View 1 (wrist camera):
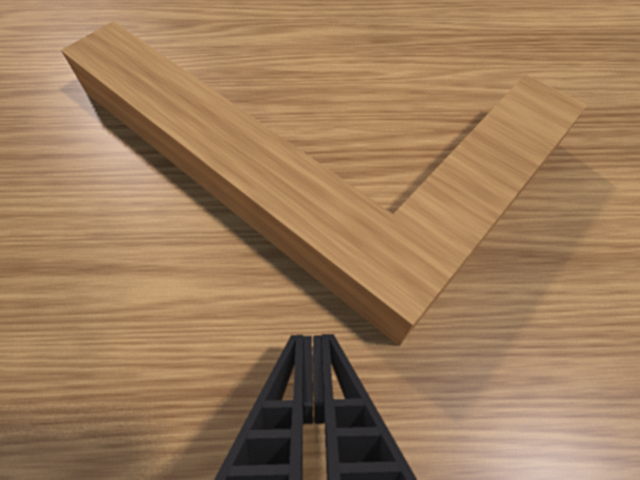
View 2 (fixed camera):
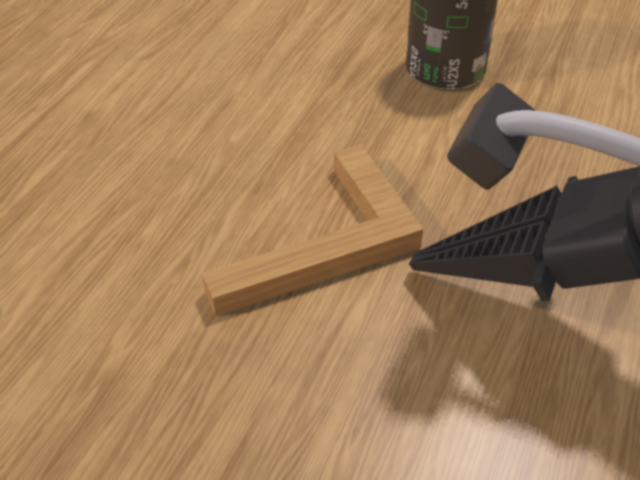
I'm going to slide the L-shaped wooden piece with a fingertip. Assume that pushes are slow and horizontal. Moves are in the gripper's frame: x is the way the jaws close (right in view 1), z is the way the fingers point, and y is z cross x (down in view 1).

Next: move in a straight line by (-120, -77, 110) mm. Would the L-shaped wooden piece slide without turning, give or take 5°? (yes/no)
yes

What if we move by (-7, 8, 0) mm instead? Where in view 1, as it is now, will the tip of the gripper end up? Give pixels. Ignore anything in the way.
(287, 367)

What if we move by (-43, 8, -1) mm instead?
(152, 372)

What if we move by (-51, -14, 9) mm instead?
(122, 283)

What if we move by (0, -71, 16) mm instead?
(308, 47)

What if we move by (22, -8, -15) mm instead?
(411, 357)
